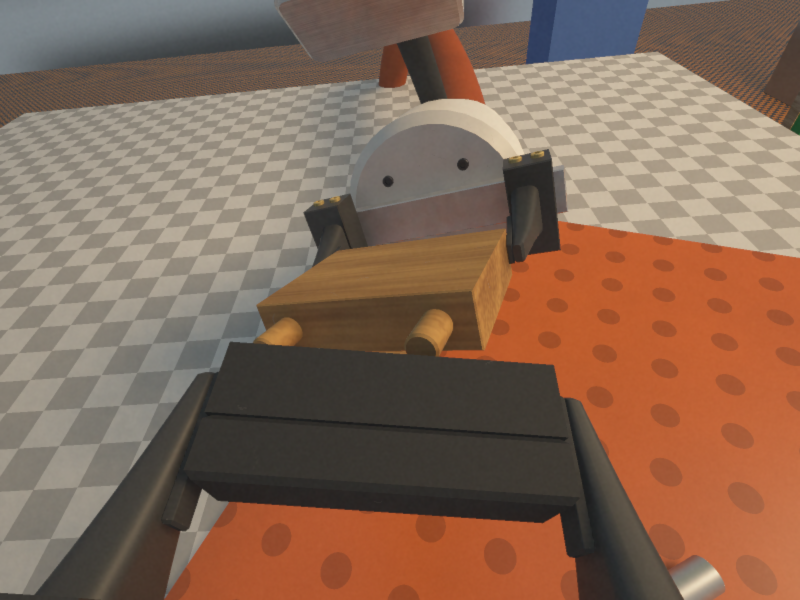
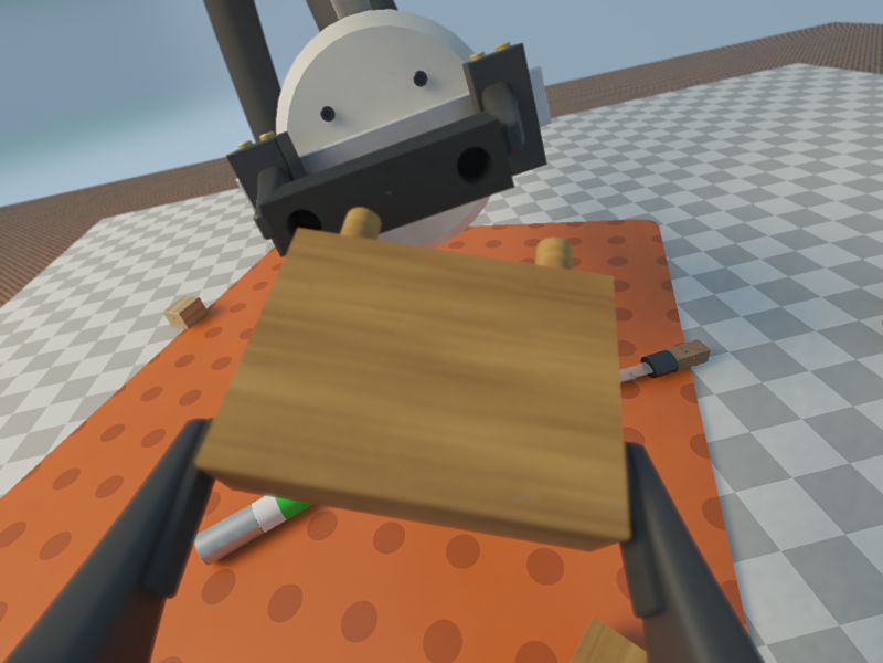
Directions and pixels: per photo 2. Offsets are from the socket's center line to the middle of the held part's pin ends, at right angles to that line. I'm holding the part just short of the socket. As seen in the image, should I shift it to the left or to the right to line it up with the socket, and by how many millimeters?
To the left, 17 mm
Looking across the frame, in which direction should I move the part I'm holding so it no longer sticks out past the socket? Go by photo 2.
To the left.
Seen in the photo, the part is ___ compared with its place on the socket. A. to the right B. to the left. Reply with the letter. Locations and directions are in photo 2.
A
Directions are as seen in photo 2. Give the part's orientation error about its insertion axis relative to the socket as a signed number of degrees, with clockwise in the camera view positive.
23°
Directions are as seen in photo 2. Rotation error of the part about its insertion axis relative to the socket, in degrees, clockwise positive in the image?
+23
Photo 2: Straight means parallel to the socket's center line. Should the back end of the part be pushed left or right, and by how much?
Right, 12°
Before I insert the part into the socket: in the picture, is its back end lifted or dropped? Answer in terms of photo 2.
Dropped
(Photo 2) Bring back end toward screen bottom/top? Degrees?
Toward screen top, 28°
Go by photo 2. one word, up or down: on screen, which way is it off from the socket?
down
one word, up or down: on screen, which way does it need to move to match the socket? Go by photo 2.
up
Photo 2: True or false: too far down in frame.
True
